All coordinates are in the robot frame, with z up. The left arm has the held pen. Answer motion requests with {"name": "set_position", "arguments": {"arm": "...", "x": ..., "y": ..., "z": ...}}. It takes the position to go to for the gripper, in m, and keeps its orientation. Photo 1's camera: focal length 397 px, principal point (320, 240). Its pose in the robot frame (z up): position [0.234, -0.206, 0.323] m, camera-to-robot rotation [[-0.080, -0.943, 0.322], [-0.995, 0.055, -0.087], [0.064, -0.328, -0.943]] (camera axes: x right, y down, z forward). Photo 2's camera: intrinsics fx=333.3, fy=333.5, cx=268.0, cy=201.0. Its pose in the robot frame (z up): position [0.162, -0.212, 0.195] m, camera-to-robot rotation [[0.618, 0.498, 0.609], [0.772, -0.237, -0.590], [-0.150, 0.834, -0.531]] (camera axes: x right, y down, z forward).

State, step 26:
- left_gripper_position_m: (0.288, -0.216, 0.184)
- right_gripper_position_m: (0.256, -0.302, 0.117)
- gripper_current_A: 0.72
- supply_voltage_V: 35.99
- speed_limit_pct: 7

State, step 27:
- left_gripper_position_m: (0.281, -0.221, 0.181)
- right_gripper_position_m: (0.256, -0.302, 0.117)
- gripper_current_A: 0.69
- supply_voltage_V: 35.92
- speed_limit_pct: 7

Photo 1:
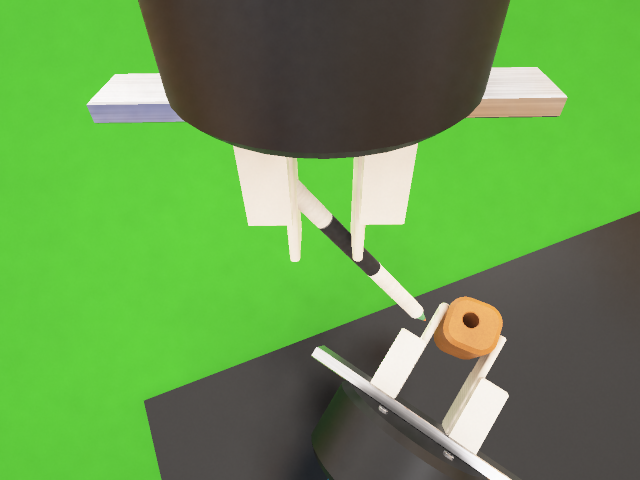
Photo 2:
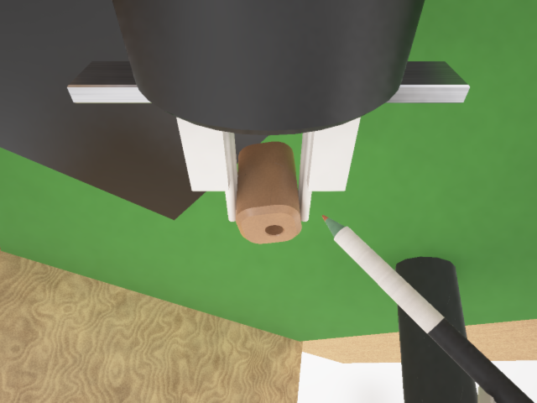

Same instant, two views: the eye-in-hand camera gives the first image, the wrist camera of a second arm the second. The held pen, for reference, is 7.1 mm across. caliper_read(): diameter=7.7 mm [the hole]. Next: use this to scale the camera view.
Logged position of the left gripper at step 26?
(0.288, -0.216, 0.184)
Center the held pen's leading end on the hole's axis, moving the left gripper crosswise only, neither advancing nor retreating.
{"name": "set_position", "arguments": {"arm": "left", "x": 0.279, "y": -0.243, "z": 0.185}}
